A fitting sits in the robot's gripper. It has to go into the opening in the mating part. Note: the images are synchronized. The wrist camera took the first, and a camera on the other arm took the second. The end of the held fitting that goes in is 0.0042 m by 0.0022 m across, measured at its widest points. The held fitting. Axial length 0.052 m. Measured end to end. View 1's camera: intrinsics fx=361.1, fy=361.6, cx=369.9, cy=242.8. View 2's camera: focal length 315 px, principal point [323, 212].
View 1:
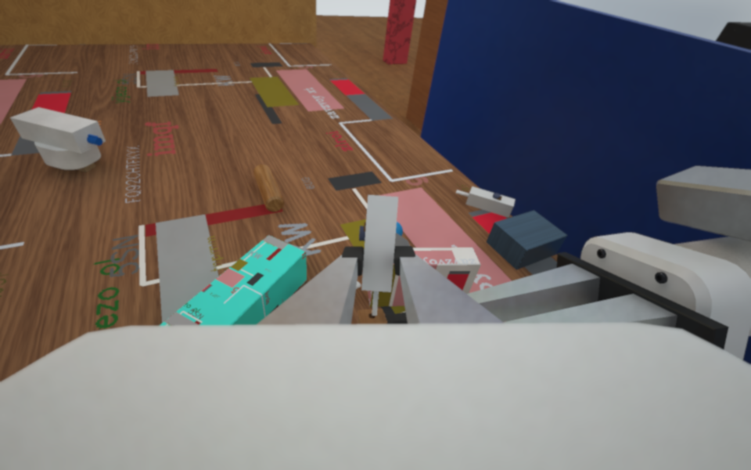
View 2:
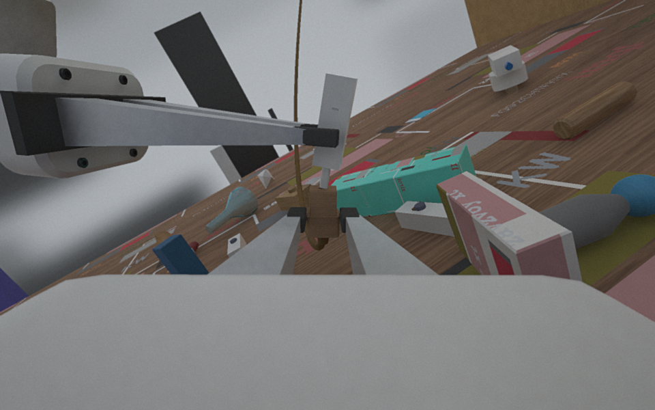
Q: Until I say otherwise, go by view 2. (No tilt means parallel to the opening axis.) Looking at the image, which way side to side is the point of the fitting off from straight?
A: Left
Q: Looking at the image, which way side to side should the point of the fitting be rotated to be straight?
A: Right
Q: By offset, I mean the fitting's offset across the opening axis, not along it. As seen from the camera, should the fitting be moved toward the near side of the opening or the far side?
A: far
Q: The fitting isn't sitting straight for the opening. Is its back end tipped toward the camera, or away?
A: Toward
